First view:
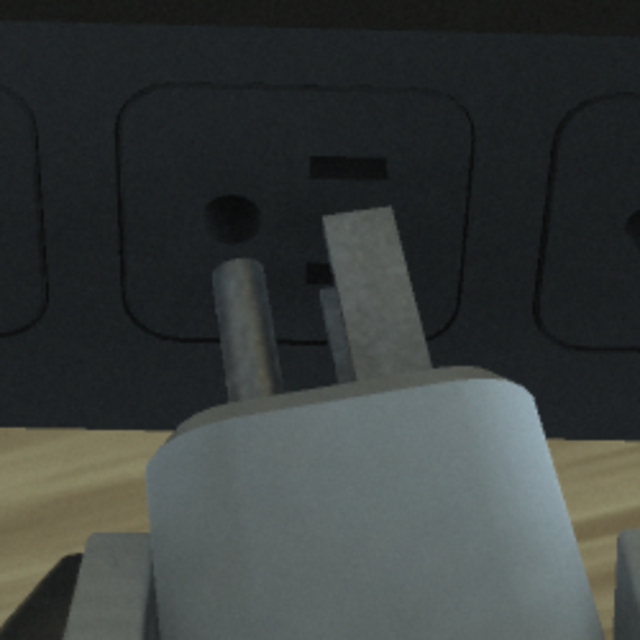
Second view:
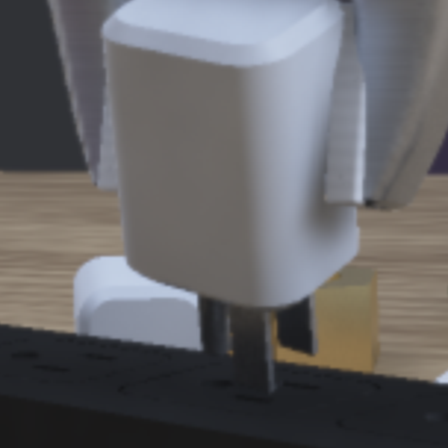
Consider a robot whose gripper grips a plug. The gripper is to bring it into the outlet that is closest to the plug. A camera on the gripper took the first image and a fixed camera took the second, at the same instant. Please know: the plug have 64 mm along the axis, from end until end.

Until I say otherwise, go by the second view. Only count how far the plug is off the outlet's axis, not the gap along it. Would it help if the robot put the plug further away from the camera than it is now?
Yes

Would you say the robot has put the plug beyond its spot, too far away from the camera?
No

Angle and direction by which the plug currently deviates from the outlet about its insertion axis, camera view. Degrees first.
2.4° counterclockwise

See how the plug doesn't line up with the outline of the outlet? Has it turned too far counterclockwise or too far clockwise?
counterclockwise

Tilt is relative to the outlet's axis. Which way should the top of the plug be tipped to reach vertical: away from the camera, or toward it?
away

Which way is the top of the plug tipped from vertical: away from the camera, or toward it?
toward

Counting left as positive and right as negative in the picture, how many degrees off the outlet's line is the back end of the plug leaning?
1.8°

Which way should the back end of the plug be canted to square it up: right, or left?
It should be canted right.

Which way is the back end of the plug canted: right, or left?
It's canted left.
